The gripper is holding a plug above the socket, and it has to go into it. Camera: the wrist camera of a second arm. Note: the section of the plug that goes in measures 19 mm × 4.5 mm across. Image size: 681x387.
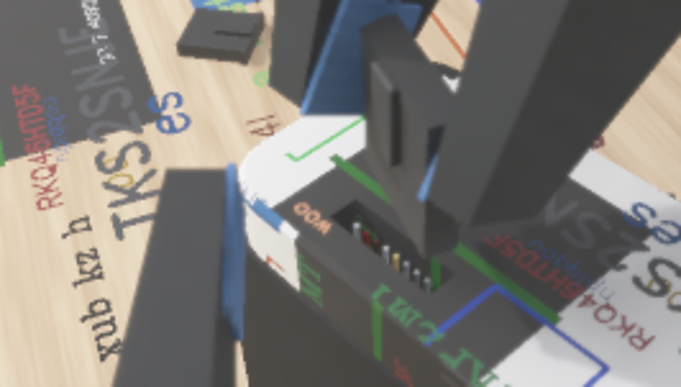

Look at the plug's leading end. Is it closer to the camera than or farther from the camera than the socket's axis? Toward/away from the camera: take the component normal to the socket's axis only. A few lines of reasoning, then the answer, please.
Leading end at (409, 203), socket at (390, 244)
Gap along the axis ≈ 10.4 mm
Pushed straight in, it lands at (408, 257)
Its miss has a component of 12.7 px closer to the camera
Scale that way ≈ 5.51 px/mm
Offset = 12.7 / 5.51 = 2.3 mm
=> Closer

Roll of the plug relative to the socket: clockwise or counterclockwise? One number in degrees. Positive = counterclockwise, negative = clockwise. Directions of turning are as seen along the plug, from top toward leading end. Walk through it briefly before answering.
Across its leading end, its midline runs from (392, 208) to (425, 198)
Matched to the socket, that would run from (396, 212) to (421, 194)
So it's rolled about 22° clockwise
=> -22

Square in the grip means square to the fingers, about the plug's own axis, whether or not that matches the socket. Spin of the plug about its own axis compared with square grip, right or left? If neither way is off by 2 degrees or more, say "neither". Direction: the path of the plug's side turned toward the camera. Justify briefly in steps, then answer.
Across its leading end, its midline runs from (392, 208) to (425, 198)
Square in the fingers, that would run from (396, 212) to (421, 194)
So it's rolled about 22° left
=> Left

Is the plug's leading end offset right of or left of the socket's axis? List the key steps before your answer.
Leading end at (409, 203), socket at (390, 244)
Gap along the axis ≈ 10.4 mm
Pushed straight in, it lands at (408, 257)
Its miss has a component of 17.6 px right
Scale that way ≈ 7.37 px/mm
Offset = 17.6 / 7.37 = 2.4 mm
=> Right

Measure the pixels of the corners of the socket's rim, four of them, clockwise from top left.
(329, 216), (356, 198), (456, 274), (429, 295)

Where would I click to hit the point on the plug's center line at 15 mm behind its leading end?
(410, 112)

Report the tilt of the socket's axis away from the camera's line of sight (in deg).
42

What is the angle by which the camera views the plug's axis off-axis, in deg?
45

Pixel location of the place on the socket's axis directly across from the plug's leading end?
(390, 190)
